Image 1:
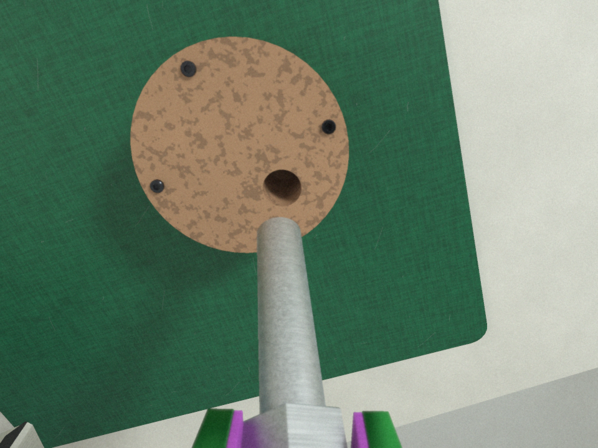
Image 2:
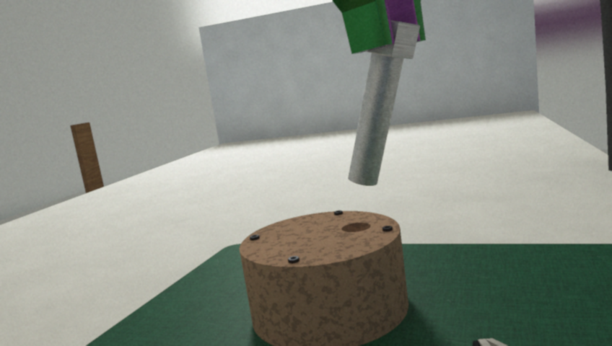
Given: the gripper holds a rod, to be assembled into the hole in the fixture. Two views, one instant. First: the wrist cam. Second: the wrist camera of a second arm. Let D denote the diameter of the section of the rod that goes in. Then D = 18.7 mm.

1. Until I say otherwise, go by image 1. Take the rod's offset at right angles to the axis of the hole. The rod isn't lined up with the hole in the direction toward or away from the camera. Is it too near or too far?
Too far
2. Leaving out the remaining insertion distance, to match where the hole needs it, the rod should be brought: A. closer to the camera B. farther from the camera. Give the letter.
A
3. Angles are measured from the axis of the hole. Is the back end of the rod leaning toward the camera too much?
No
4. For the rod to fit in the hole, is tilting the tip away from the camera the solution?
Yes
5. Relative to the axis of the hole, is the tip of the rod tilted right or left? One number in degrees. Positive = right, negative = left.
-6.4
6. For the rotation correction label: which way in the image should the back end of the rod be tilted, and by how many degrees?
Left, 6.4°
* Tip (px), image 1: (278, 233)
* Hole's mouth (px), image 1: (282, 188)
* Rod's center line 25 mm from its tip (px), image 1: (282, 278)
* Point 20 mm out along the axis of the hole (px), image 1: (280, 202)
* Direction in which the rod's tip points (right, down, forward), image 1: [-0.09, -0.66, 0.75]
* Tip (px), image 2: (362, 180)
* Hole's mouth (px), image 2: (356, 227)
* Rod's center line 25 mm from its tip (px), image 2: (370, 142)
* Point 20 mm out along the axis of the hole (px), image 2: (352, 197)
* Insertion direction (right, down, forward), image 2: [0.14, 0.97, 0.19]
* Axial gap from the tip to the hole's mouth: 31.9 mm
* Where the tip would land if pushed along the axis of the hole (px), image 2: (368, 228)
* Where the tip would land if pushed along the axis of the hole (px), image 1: (281, 207)
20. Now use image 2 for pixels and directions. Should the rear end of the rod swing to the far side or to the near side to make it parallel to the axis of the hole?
Far side
